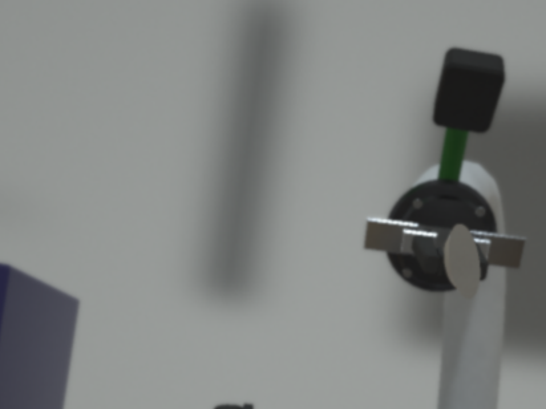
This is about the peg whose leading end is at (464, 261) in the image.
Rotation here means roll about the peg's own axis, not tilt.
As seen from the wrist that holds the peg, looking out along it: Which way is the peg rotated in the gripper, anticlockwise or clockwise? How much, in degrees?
clockwise, 17.9°
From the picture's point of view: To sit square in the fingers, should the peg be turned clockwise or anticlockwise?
clockwise
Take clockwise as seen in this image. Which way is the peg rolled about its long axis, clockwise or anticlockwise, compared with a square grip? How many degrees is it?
anticlockwise, 17.9°
